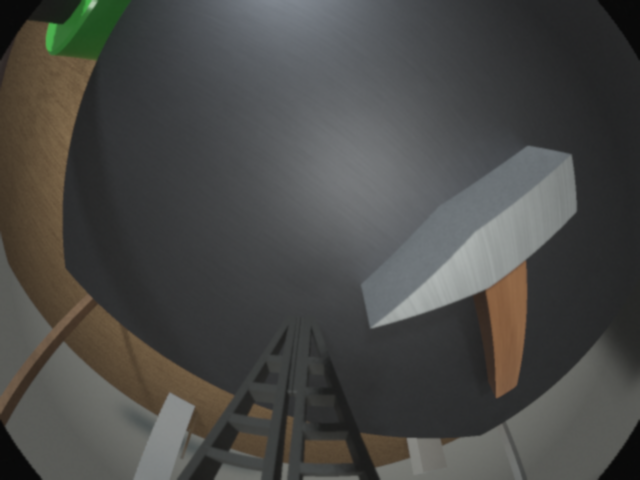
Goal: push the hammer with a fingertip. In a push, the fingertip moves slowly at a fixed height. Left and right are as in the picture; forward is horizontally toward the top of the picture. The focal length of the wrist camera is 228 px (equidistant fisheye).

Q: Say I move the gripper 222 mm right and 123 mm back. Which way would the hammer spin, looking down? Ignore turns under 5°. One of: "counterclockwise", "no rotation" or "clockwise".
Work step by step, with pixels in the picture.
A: The push goes from (301, 319) to (512, 378).
In the picture, it goes mostly right.
The center of mass is at (499, 243).
The push's line passes below the center of mass.
Pushing right, below the center of mass, turns it counterclockwise.
Answer: counterclockwise
